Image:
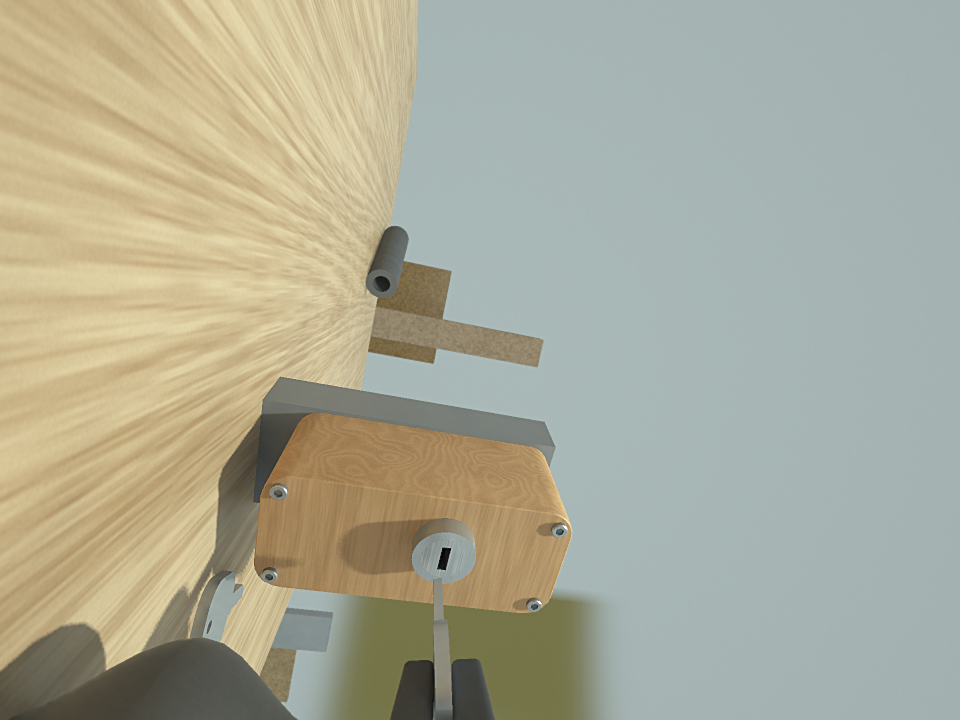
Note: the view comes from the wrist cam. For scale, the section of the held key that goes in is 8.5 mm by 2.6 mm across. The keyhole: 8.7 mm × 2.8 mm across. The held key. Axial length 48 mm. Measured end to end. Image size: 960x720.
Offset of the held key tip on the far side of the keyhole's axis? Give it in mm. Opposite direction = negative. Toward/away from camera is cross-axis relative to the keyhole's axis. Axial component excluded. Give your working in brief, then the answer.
Tip at [437, 581], keyhole at [444, 558]
Gap along the axis ≈ 6.3 mm
Pushed straight in, it lands at [437, 566]
Its miss has a component of 7.6 px further from the camera
Scale that way ≈ 2.54 px/mm
Offset = 7.6 / 2.54 = 3.0 mm
Answer: 3.0
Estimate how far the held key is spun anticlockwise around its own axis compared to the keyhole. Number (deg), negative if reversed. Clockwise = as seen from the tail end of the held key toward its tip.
11
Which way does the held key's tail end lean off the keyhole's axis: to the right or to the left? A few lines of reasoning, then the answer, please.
Tip at [437, 581]
30 mm back along its center line: [440, 678]
If it were straight, that would be at [437, 673]
The difference has a component of 3.3 px to the right
At about 4.04 px/mm, that's 3.3 / 4.04 = 0.8 mm
Its tail end leans asin(0.8 / 30) = 2° that way, so its tip points to the left
Answer: Right
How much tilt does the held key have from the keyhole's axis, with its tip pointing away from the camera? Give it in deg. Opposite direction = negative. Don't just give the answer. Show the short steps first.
If it were straight, the held key would be seen about 44° from end-on
It's seen about 48° from end-on
Its tail end leans 48 - 44 = 4° further from the camera, so its tip points nearer to the camera
Answer: -4
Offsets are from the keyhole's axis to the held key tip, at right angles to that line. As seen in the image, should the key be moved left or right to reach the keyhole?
Right
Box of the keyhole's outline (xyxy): [436, 547, 451, 570]
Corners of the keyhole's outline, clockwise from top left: [442, 547], [451, 548], [445, 570], [436, 569]
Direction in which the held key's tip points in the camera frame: [-0.11, -0.41, 0.91]
